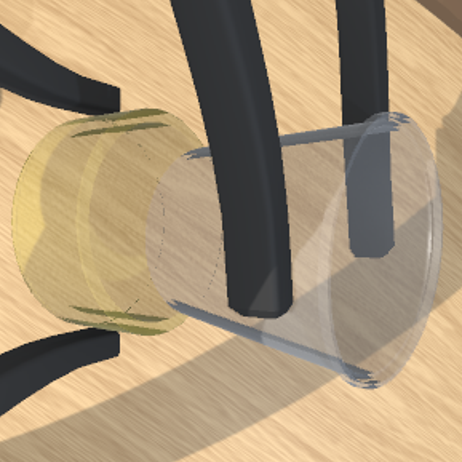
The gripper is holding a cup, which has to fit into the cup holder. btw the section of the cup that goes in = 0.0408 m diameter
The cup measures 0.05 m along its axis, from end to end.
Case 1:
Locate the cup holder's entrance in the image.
(160, 222)
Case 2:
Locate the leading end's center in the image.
(206, 232)
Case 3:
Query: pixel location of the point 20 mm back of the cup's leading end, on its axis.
(273, 239)
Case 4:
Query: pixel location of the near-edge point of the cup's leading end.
(145, 231)
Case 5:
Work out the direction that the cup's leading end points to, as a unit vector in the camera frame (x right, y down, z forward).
[-0.60, -0.05, 0.80]
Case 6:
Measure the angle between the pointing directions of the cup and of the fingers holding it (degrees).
93
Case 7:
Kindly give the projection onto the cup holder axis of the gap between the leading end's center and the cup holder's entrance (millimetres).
11.1
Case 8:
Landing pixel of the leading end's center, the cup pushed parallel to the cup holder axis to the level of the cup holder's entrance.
(170, 231)
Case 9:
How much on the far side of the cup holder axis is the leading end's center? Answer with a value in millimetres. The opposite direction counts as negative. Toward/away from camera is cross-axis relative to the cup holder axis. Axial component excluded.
4.0
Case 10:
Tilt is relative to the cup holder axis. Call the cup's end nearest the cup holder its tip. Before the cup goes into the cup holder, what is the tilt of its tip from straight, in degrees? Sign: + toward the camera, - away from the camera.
-6°
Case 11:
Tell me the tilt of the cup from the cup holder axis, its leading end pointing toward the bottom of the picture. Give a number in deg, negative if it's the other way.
-4
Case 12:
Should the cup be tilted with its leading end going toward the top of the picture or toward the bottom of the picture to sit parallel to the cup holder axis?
down
